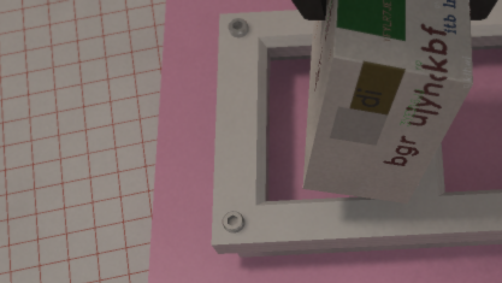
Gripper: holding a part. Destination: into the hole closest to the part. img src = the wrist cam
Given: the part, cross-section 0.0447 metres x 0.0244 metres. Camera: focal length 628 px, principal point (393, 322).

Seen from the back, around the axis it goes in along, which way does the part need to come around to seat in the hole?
Counterclockwise
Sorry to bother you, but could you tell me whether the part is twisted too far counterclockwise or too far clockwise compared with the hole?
Clockwise
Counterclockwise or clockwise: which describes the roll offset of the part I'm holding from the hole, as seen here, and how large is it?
Clockwise, 3°.
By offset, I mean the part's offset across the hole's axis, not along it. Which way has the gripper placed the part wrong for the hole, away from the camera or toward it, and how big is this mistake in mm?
Toward the camera, 9.2 mm.
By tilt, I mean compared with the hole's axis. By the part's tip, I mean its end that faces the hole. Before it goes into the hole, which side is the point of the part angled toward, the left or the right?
It's angled toward the left.
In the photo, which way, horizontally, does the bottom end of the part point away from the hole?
Left
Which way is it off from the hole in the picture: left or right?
Right
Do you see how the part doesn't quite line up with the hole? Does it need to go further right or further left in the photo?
It needs to go further left.
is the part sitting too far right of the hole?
yes
